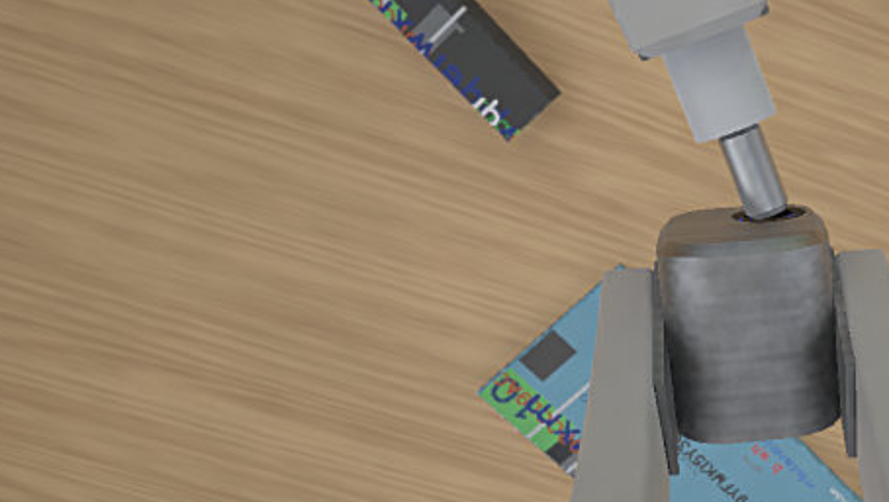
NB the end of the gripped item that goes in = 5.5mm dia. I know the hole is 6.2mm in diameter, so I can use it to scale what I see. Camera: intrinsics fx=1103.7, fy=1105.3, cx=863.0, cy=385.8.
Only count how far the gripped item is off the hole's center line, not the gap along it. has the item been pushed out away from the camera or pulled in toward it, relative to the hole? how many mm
pulled in toward the camera, 4.7 mm
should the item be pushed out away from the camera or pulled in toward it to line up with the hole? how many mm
pushed out away from the camera, 4.7 mm
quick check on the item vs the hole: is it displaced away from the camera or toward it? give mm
toward the camera, 4.7 mm
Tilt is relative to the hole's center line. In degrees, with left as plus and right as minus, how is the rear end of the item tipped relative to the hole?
+17°
